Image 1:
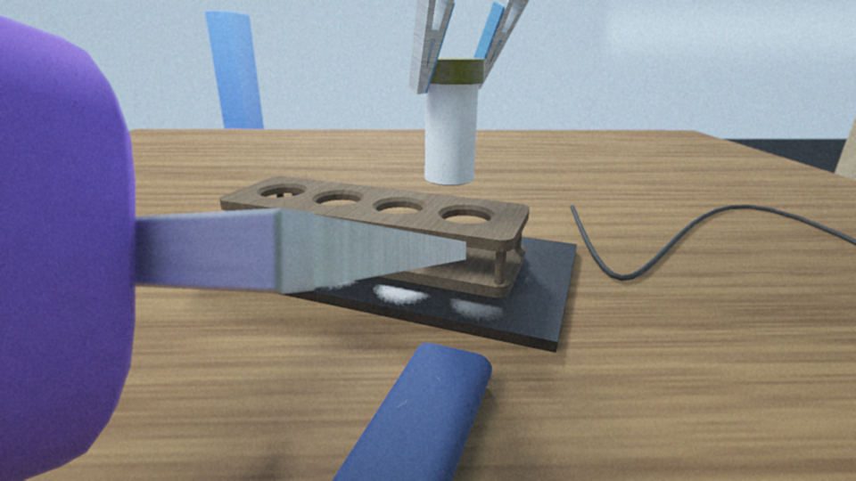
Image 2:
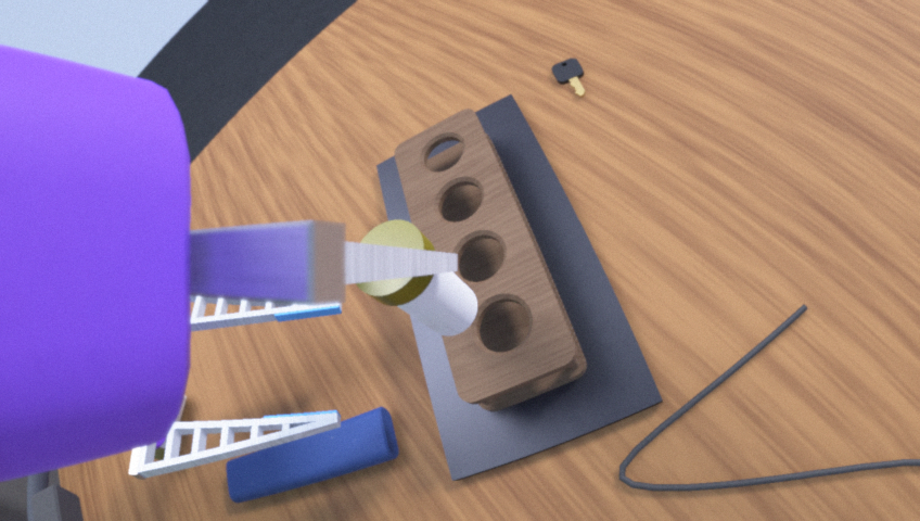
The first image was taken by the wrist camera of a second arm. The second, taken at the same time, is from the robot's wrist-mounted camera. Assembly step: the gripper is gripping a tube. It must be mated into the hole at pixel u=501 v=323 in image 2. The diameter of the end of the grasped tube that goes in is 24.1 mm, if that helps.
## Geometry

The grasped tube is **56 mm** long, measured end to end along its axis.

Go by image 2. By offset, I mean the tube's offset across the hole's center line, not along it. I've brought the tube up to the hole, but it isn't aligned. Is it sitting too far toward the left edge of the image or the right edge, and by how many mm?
The left edge, 14.9 mm
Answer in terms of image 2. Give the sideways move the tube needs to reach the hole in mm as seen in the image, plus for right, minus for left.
+14.9 mm
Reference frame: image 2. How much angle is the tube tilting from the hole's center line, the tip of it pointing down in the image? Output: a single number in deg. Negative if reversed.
0
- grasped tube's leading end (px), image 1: (449, 179)
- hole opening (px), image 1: (466, 213)
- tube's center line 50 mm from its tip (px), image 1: (452, 71)
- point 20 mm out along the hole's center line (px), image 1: (468, 177)
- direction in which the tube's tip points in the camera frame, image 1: [-0.01, 0.92, 0.40]
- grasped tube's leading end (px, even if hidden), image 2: (452, 310)
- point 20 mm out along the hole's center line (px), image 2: (486, 309)
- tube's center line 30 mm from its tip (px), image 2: (420, 284)
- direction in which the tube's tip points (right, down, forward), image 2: [0.40, 0.42, 0.82]
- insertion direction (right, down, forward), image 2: [0.40, 0.42, 0.82]
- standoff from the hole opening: 21.5 mm
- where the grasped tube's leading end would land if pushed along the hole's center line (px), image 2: (471, 325)
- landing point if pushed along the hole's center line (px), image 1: (448, 220)
